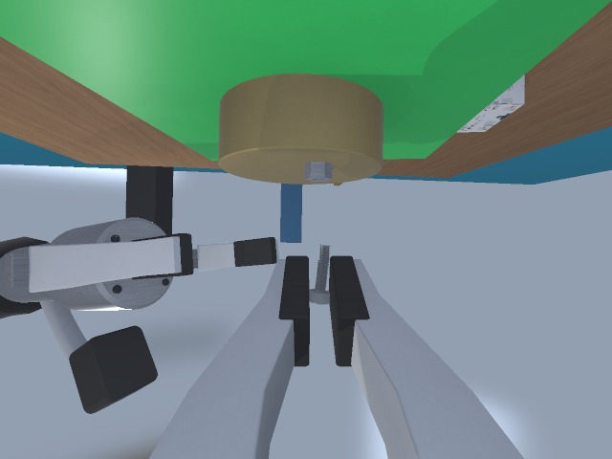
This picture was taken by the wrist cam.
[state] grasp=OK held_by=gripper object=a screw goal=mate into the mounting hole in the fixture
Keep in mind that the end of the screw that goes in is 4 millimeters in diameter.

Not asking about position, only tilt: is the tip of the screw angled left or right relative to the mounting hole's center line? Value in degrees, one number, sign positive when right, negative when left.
6
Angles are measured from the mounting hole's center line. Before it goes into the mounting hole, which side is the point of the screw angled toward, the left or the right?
It's angled toward the right.
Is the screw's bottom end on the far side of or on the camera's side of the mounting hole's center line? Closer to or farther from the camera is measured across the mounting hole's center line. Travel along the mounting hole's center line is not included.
camera's side
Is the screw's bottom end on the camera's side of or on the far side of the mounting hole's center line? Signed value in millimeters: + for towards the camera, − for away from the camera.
18
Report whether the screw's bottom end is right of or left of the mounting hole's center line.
right
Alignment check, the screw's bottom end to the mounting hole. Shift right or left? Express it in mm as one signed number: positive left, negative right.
3
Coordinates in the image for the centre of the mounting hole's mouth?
(318, 179)
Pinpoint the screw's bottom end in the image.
(325, 245)
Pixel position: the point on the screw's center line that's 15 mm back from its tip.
(320, 289)
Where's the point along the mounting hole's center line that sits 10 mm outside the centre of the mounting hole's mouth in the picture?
(317, 204)
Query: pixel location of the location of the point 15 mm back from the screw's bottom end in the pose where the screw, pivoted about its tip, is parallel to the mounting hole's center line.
(324, 289)
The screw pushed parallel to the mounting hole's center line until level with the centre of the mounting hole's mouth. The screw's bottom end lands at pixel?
(326, 169)
